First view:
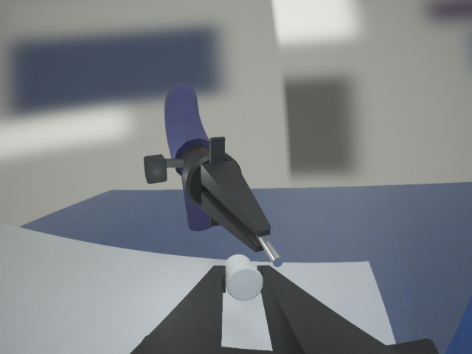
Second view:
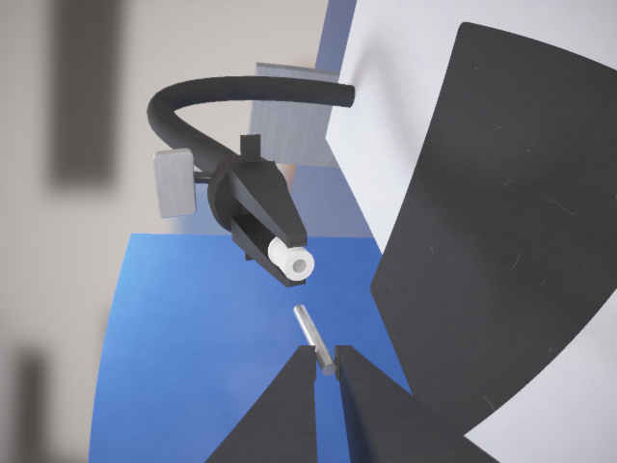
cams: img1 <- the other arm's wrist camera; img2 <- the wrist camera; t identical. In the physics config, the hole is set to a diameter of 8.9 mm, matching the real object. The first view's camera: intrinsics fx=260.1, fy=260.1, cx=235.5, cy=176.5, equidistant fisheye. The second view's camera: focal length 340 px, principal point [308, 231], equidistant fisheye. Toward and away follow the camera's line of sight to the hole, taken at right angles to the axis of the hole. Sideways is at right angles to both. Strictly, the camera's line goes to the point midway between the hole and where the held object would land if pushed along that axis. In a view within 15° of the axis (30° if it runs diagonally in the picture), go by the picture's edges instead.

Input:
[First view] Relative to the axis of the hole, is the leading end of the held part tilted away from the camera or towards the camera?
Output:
Away
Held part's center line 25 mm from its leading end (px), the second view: [310, 331]
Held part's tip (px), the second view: [299, 309]
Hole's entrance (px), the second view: [299, 266]
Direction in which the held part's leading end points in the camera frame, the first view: [0.14, 0.14, -0.98]
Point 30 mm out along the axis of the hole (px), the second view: [319, 287]
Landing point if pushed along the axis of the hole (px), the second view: [298, 309]
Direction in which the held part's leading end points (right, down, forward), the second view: [-0.27, -0.30, 0.92]
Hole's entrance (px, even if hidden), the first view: [237, 267]
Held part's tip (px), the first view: [277, 262]
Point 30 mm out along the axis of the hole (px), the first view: [232, 254]

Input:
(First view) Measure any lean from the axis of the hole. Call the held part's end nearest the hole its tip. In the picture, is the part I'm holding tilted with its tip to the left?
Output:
Yes

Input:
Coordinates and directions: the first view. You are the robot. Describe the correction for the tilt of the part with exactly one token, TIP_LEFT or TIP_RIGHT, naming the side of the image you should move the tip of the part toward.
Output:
TIP_RIGHT
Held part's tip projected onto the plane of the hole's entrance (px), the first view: [278, 263]
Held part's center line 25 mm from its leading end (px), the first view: [269, 249]
